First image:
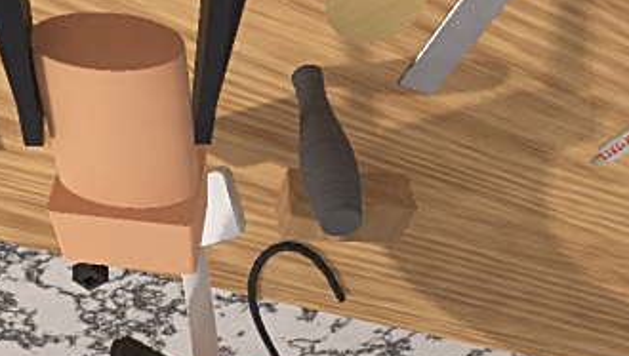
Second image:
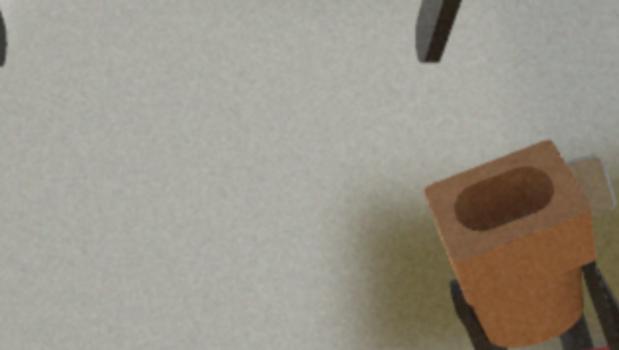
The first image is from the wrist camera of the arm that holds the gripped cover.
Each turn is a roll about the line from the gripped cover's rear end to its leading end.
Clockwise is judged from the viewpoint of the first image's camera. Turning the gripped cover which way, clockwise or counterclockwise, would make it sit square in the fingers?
counterclockwise

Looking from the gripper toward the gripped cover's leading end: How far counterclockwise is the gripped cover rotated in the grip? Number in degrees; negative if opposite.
-13

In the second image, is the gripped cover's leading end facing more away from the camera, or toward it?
toward
